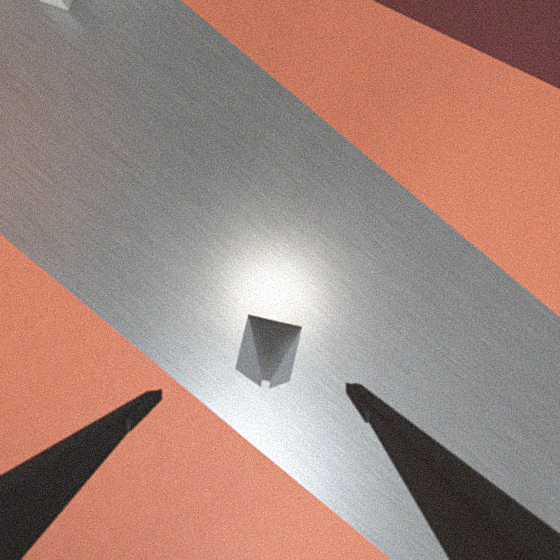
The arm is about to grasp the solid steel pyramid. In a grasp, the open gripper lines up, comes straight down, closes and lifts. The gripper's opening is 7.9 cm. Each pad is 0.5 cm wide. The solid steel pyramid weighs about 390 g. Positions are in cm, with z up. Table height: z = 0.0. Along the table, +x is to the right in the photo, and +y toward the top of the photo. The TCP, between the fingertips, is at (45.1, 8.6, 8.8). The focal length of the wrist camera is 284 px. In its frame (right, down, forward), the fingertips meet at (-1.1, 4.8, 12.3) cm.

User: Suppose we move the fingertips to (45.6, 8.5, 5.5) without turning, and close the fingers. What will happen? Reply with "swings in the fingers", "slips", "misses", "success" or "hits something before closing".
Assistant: success

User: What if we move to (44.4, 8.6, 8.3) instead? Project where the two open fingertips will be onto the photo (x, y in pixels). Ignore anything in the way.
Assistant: (149, 390) and (326, 384)

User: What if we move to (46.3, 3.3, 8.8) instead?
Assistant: (190, 518) and (373, 510)

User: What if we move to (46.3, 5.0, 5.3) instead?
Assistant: (209, 435) and (352, 429)

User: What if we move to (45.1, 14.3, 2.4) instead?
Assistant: (201, 269) and (321, 266)

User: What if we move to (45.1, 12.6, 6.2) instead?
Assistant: (182, 298) and (332, 294)

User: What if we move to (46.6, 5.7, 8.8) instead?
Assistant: (195, 462) and (378, 455)

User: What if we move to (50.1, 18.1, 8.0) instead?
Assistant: (277, 182) and (445, 178)

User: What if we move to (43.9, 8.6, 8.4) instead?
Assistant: (139, 391) and (317, 384)
